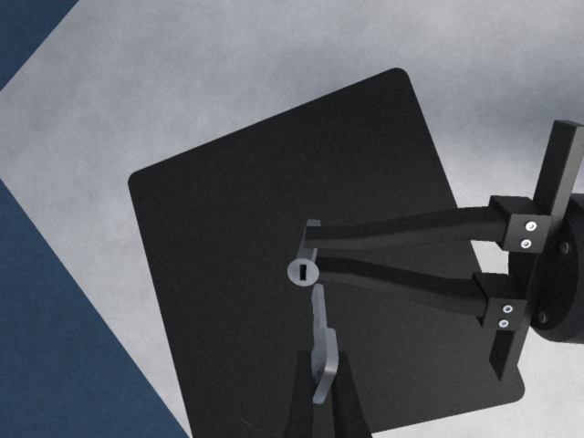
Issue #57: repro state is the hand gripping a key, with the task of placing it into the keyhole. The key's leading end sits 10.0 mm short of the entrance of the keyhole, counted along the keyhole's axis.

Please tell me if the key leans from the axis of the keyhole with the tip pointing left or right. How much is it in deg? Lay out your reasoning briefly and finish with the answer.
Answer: Tip at [316, 287]
50 mm back along its center line: [323, 383]
If it were straight, that would be at [300, 381]
The difference has a component of 23.1 px right
At about 3.44 px/mm, that's 23.1 / 3.44 = 6.7 mm
Its tail end leans asin(6.7 / 50) = 8° that way, so its tip points left
Answer: 8 degrees left
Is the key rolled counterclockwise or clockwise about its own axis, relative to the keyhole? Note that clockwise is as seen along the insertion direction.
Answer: Clockwise
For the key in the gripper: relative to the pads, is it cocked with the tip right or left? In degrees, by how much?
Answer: 0 degrees
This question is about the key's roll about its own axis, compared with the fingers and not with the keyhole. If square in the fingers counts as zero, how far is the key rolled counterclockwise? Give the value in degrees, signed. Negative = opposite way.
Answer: -15
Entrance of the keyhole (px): [303, 272]
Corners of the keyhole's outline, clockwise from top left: [299, 263], [306, 264], [306, 280], [299, 280]
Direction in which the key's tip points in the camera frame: [0.02, -0.40, 0.92]
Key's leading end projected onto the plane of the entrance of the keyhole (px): [319, 275]
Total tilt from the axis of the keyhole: 8 degrees
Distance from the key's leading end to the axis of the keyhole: 7.1 mm
